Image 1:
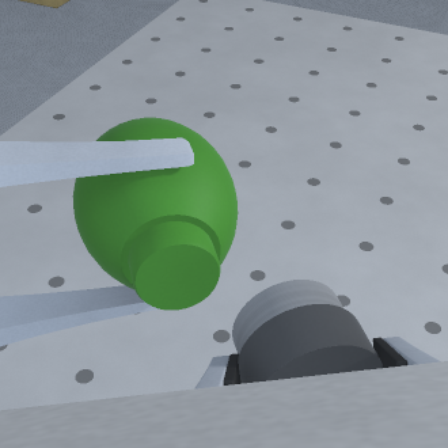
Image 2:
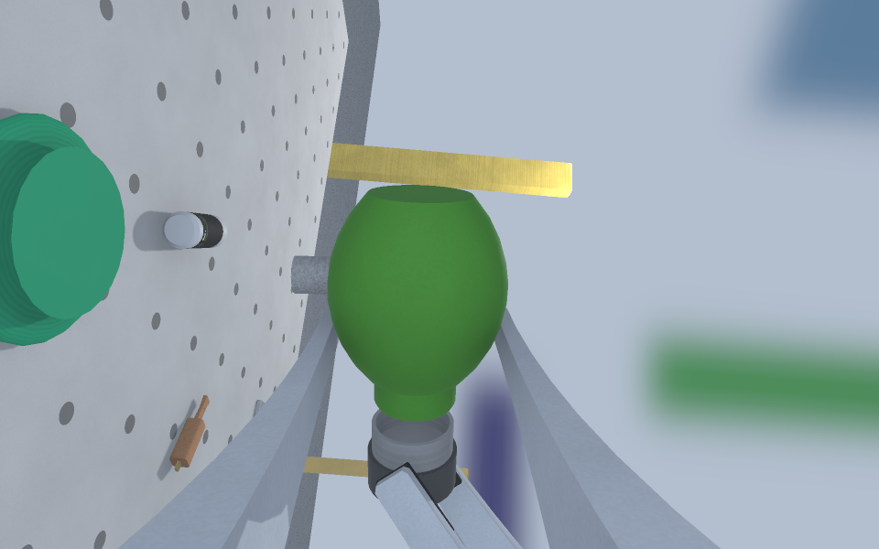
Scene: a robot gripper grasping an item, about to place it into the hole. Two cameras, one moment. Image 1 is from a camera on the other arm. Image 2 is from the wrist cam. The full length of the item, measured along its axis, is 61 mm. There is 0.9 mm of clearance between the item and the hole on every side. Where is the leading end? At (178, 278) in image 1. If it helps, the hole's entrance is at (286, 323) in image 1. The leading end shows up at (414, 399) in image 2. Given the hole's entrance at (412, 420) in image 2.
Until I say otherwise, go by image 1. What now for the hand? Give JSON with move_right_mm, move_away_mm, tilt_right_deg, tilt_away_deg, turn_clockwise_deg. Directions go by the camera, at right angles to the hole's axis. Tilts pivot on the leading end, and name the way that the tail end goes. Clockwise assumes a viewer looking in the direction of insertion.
{"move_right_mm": 22.4, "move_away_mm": 7.3, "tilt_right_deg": 0, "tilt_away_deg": 0, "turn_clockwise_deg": 0}
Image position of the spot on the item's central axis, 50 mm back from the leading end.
(149, 180)
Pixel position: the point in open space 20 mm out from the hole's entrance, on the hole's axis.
(264, 274)
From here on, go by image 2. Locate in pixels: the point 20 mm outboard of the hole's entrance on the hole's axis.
(413, 369)
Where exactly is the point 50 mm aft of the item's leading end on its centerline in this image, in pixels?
(419, 235)
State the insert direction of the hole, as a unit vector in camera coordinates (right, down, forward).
[-0.03, 0.95, 0.31]
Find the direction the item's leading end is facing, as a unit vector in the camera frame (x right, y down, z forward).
[-0.04, 0.95, 0.31]
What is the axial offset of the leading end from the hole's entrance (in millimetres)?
22.6 mm
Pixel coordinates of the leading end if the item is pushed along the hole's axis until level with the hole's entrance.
(413, 463)
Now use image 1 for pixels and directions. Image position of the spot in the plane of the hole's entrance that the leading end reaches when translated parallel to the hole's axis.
(195, 336)
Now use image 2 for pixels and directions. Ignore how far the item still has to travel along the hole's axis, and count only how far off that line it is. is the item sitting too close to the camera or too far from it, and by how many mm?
too close to the camera, 23.6 mm
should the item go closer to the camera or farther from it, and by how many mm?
farther from the camera, 23.6 mm
